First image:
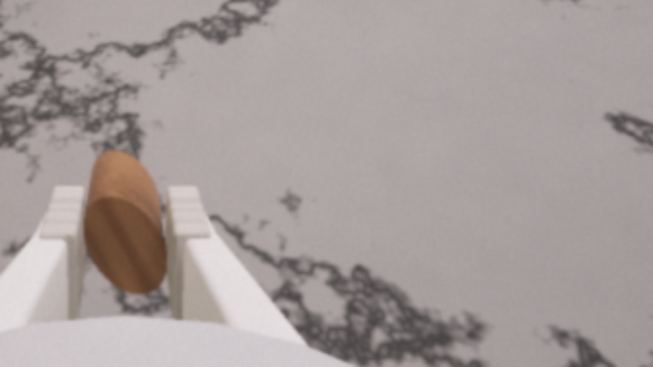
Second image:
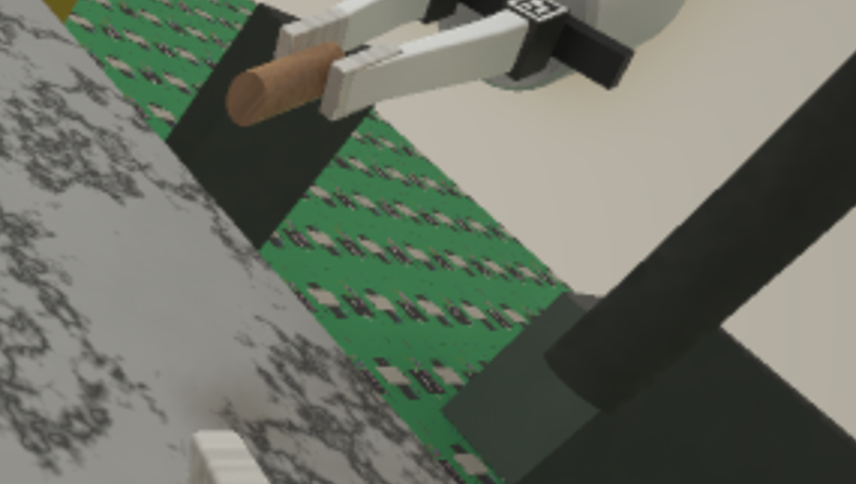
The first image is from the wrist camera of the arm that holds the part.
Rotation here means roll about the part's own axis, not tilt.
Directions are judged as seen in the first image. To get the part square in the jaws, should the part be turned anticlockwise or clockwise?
clockwise
